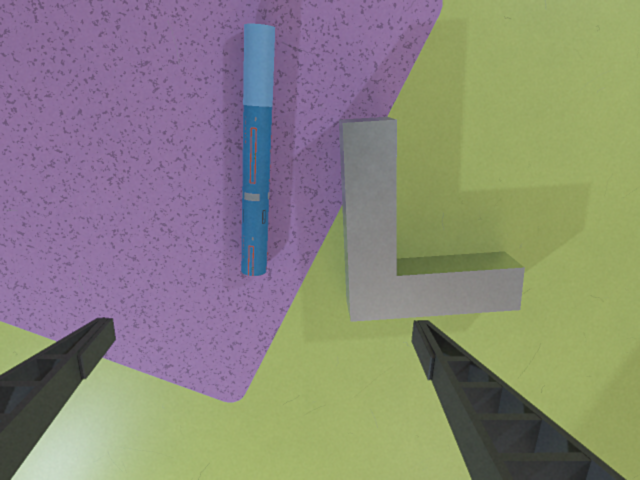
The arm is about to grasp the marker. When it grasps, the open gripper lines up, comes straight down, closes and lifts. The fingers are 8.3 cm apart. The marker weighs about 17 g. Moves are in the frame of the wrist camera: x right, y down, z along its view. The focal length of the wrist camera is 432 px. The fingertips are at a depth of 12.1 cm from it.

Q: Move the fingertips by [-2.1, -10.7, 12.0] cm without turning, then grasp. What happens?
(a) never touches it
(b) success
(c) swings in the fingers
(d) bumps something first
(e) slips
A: b
